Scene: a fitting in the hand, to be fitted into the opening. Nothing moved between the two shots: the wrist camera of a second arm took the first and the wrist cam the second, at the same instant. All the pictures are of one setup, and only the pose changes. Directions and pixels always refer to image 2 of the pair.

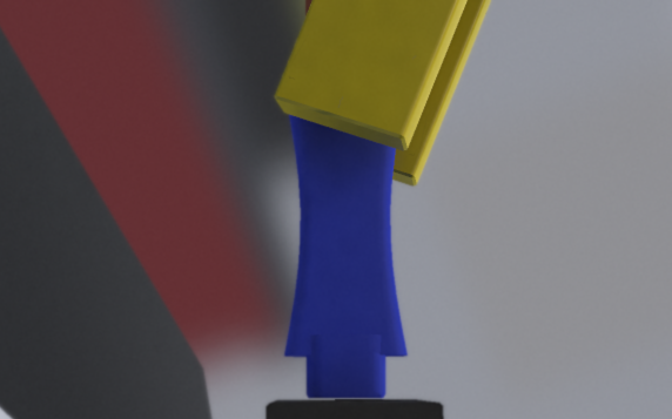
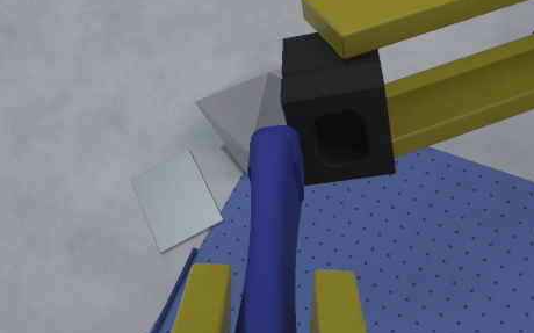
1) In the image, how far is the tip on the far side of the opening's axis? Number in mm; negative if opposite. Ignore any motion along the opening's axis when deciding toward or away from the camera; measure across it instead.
2

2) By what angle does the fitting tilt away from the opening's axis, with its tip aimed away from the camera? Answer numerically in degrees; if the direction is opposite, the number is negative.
0

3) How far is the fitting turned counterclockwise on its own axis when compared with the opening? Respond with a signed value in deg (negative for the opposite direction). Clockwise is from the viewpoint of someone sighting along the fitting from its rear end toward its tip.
-3

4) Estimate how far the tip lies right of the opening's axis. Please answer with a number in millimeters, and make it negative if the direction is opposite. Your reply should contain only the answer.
-12
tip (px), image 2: (277, 150)
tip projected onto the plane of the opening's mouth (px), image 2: (277, 149)
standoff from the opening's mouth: 0 mm

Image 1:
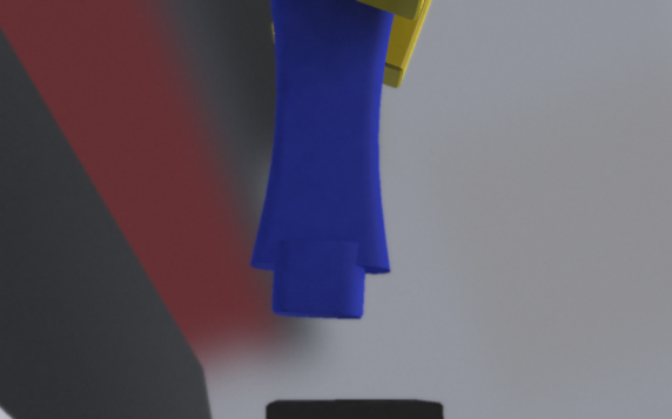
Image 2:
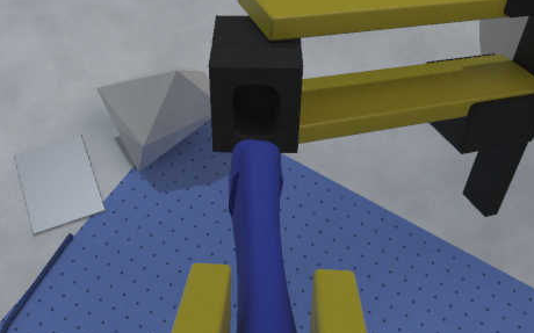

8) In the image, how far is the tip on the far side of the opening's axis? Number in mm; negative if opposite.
4

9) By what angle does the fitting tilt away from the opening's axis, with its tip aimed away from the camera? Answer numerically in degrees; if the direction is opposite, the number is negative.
3

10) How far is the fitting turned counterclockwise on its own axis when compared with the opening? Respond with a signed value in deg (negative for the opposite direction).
-8

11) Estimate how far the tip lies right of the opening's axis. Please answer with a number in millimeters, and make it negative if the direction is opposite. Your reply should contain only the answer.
0
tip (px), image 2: (253, 165)
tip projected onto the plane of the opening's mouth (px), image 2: (254, 129)
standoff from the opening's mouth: 12 mm

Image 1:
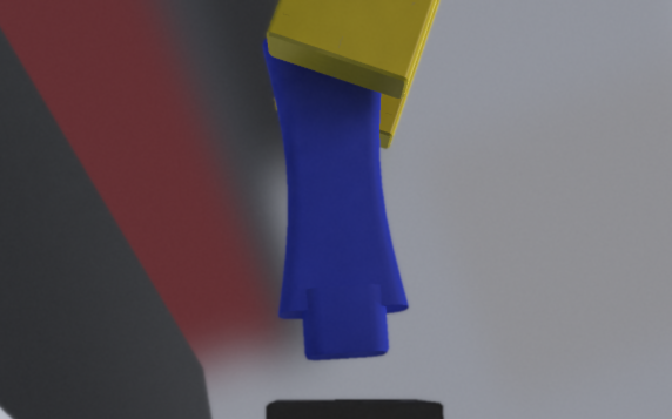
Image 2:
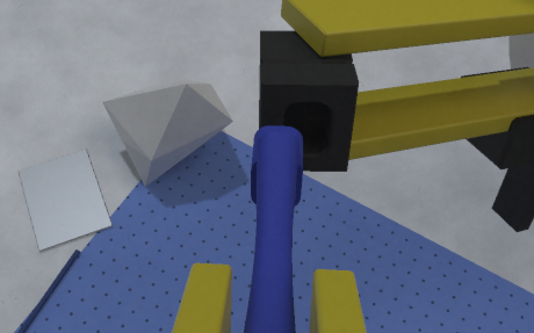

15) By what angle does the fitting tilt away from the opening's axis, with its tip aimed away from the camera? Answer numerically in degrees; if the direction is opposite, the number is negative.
-3

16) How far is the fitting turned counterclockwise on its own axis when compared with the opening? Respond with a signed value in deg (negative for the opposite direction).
0

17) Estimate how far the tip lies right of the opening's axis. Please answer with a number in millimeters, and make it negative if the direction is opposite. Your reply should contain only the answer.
-6
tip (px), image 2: (277, 150)
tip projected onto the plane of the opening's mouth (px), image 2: (276, 130)
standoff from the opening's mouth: 6 mm
